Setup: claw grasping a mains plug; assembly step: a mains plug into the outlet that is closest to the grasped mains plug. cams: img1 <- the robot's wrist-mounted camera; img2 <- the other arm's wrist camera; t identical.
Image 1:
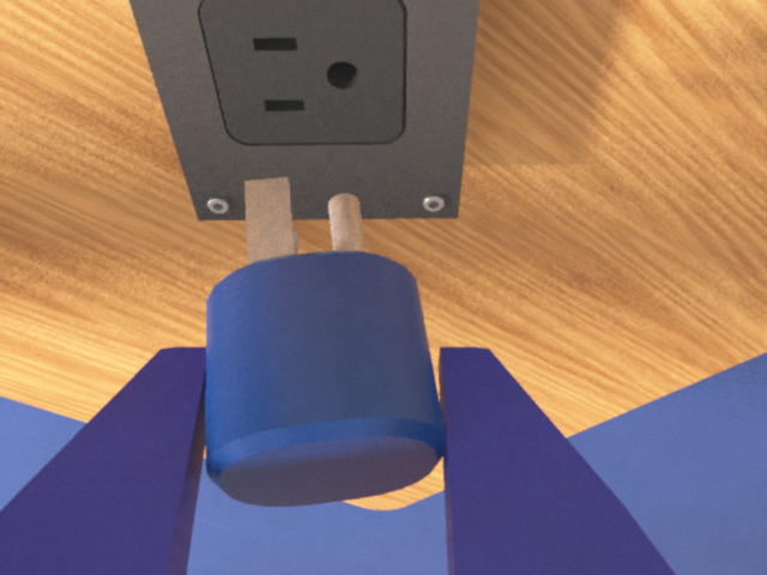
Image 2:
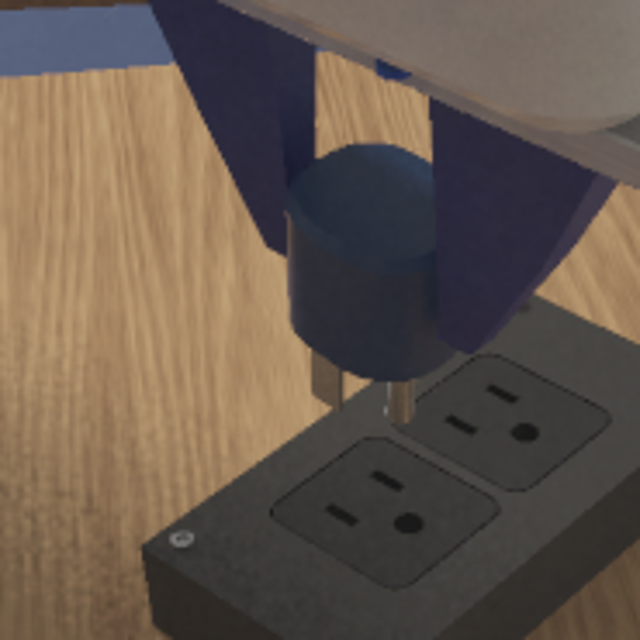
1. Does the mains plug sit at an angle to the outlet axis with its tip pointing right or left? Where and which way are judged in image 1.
Left
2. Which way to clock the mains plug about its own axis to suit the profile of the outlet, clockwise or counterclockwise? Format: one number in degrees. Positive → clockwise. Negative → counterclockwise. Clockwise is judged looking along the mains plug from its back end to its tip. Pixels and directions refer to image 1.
-0.8
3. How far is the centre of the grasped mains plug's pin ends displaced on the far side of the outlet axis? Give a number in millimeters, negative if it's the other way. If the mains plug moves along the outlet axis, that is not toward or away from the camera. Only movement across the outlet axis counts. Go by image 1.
+3
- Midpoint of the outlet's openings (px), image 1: [309, 75]
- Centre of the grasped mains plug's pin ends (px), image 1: [305, 205]
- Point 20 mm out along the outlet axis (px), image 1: [301, 153]
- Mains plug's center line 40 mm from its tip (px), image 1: [328, 451]
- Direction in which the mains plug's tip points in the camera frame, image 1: [-0.13, -0.83, 0.54]
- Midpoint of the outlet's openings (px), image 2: [385, 509]
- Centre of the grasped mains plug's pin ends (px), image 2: [374, 398]
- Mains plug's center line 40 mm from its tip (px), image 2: [381, 214]
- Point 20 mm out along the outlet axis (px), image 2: [383, 424]
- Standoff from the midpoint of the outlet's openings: 28 mm
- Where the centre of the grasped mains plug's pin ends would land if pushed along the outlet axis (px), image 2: [377, 520]
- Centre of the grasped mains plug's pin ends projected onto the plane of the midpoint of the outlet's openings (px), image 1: [316, 91]
